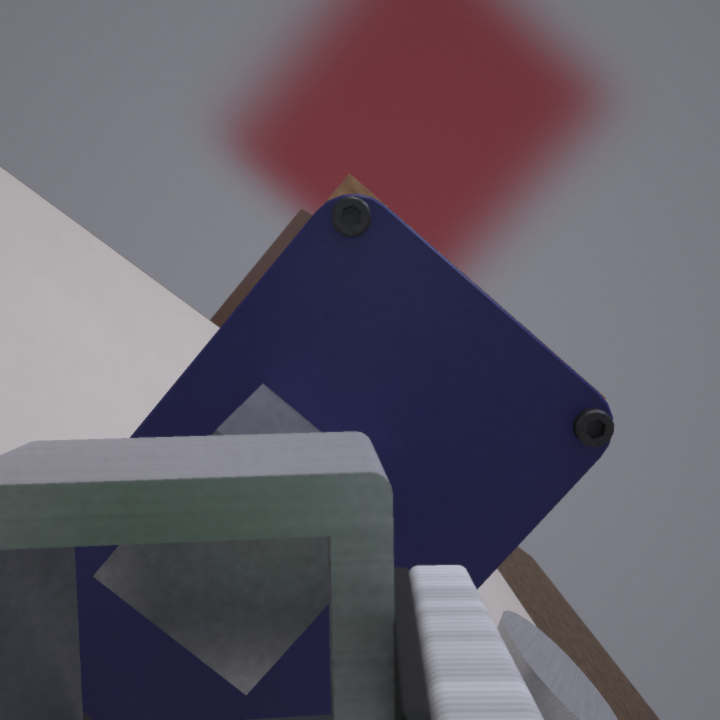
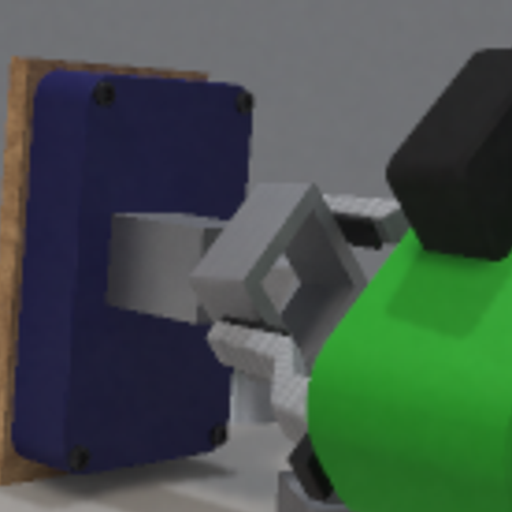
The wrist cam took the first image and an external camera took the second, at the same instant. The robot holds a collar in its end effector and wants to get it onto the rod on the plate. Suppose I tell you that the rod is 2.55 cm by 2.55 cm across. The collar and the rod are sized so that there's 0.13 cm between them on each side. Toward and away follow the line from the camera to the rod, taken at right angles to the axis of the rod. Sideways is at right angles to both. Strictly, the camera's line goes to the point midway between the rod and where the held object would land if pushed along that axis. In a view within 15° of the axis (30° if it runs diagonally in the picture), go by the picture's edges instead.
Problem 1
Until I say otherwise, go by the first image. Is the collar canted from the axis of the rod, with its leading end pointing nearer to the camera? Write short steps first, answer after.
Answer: Leading end at (205, 603)
10 mm back along its center line: (186, 651)
If it were straight, that would be at (178, 657)
The difference has a component of 8.4 px nearer to the camera
At about 9.51 px/mm, that's 8.4 / 9.51 = 0.9 mm
Its rear end leans asin(0.9 / 10) = 5° that way, so its leading end points further from the camera
=> no

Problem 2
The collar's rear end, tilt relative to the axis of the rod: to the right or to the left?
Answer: right

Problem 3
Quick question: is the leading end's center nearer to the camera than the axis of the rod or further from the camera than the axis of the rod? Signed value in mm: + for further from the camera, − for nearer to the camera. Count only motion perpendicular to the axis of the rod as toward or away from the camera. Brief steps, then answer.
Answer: The first image: leading end at (205, 603), rod at (231, 566)
The second image: leading end at (254, 282), rod at (232, 274)
Let g be the gap along the axis, d the offset away from the first image's camera, and s the offset to the right in the first image
s ≈ -0.9 mm
In the first image it looks 4.8 mm out along the axis: 0.47 g + 0.88 d + 0.01 s = 4.8
In the second image it looks 6.4 mm out along the axis: 0.75 g + 0.27 d + 0.61 s = 6.4
Solving: g = 9.0 mm, d = 0.6 mm
=> 0.6

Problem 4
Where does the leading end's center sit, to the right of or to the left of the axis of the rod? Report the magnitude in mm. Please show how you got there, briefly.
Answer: Leading end at (205, 603), rod at (231, 566)
Gap along the axis ≈ 9.1 mm
Pushed straight on, it lands at (223, 566)
Its miss has a component of 7.4 px to the left
Scale that way ≈ 7.79 px/mm
Offset = 7.4 / 7.79 = 0.9 mm
=> 0.9 mm left

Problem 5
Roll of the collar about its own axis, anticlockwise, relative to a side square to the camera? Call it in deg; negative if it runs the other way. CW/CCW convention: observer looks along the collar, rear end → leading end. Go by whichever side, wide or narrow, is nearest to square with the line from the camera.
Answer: 22

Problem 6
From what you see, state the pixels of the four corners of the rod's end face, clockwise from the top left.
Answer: (216, 429), (371, 556), (246, 695), (92, 576)

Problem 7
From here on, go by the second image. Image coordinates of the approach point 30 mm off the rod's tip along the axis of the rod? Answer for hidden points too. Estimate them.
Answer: (316, 290)

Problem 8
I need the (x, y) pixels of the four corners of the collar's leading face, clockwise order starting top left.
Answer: (259, 179), (317, 284), (249, 384), (185, 279)

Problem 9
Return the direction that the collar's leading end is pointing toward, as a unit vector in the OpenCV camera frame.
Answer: [-0.79, -0.02, 0.62]

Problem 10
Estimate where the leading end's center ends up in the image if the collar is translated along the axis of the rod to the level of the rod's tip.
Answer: (229, 277)
